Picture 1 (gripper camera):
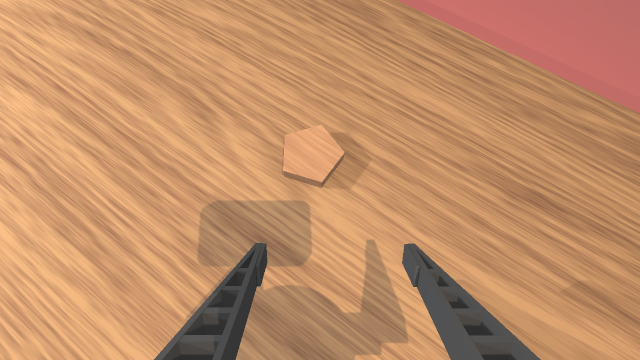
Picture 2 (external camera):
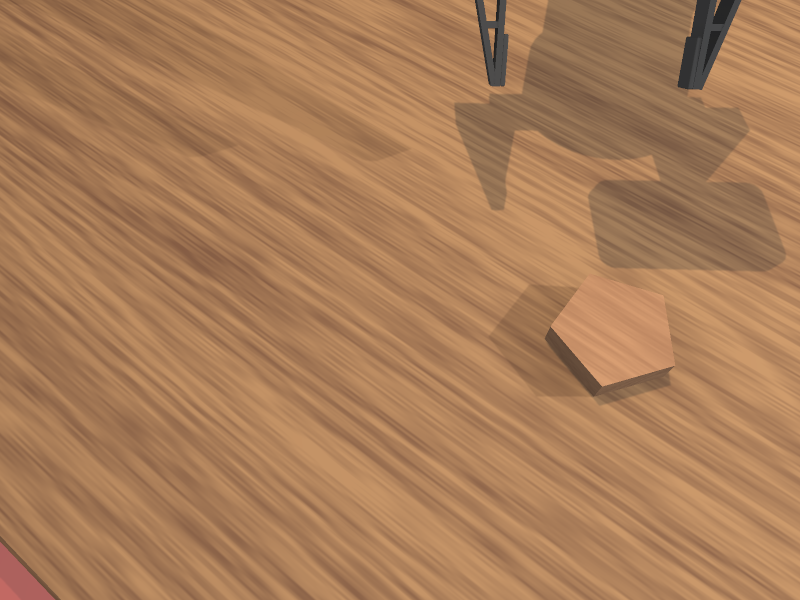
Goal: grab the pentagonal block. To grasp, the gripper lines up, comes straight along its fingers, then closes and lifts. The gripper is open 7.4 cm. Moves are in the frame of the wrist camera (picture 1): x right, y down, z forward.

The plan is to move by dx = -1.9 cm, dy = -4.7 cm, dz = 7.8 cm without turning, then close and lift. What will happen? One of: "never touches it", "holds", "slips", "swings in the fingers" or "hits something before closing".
holds
